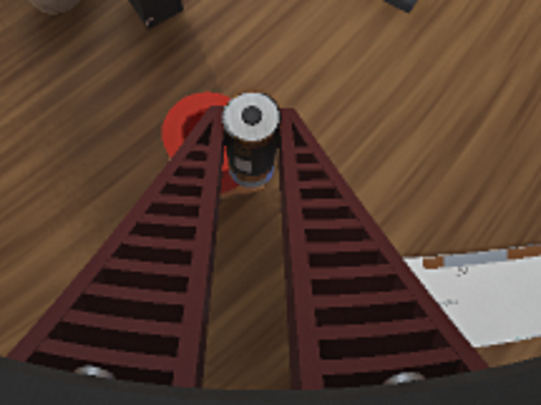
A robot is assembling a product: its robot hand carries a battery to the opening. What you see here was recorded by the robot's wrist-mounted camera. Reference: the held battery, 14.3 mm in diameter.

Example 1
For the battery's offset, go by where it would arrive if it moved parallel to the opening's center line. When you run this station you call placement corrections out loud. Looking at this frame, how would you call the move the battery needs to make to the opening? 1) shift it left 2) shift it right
1

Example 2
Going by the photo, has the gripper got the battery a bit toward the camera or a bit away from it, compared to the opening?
A bit toward the camera, 18 mm.
